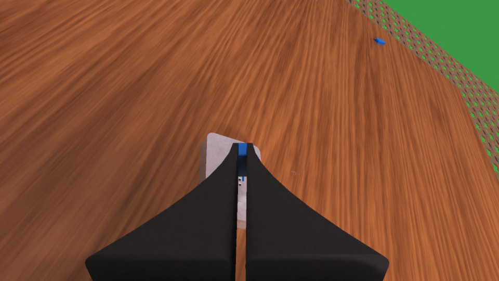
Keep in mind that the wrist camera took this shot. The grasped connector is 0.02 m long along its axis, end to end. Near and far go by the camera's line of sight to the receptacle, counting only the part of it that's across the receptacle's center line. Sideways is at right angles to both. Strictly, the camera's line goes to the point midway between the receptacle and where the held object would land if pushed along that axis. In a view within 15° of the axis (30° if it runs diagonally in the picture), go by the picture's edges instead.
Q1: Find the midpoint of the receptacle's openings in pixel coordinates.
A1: (240, 181)
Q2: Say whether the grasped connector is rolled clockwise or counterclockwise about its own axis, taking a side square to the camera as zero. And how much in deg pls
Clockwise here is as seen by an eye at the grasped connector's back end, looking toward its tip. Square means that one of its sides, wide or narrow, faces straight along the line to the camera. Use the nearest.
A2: Can't tell exactly from this view: probably between 12 degrees clockwise and 30 degrees counterclockwise. I'd look again from closer, or from another side.
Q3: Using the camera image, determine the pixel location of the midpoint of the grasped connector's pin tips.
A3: (243, 178)
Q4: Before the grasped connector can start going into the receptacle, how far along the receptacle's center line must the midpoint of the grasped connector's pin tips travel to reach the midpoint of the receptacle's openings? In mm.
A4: 3.1 mm
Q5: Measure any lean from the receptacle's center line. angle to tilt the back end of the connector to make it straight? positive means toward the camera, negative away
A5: -19°
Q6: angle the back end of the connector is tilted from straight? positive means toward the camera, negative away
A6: +19°
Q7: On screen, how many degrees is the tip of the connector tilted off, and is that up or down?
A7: 24°, down
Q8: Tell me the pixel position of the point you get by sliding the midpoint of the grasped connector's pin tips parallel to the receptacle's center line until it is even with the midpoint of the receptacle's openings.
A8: (239, 181)
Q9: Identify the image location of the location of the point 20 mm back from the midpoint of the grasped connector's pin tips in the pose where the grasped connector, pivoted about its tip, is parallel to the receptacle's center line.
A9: (268, 153)
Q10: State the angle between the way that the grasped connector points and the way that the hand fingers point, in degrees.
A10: 75 degrees
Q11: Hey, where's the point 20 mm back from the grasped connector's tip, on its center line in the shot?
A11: (242, 149)
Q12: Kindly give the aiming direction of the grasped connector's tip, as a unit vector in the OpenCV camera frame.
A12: [0.00, 0.64, 0.77]
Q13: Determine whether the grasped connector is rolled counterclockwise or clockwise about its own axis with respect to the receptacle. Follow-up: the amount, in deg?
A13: Can't tell exactly from this view: probably between 35 degrees clockwise and 6 degrees counterclockwise. I'd look again from closer, or from another side.
